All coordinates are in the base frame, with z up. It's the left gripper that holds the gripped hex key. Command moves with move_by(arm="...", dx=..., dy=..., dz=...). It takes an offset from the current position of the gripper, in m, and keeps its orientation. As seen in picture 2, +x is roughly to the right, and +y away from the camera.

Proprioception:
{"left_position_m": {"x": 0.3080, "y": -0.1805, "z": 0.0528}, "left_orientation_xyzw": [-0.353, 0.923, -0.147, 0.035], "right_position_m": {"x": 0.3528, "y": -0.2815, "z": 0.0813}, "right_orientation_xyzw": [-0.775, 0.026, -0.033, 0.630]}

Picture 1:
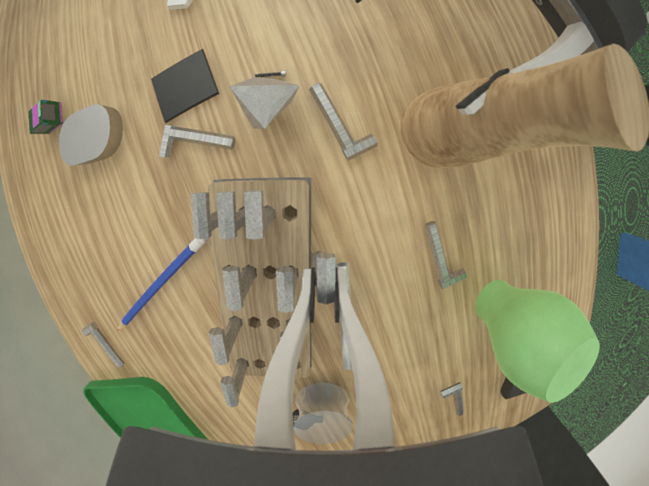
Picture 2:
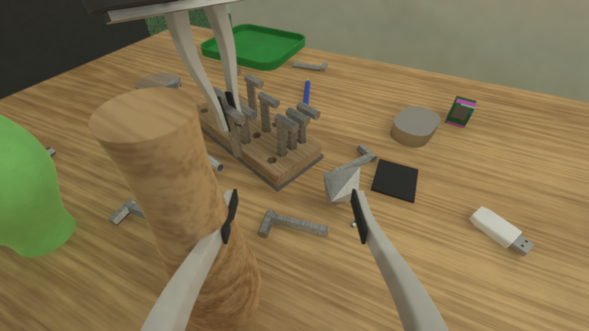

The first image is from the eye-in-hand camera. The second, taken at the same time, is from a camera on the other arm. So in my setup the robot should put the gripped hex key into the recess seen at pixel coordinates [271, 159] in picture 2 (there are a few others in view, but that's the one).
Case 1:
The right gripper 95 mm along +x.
move_by(arm="right", dx=0.0950, dy=0.0000, dz=0.0000)
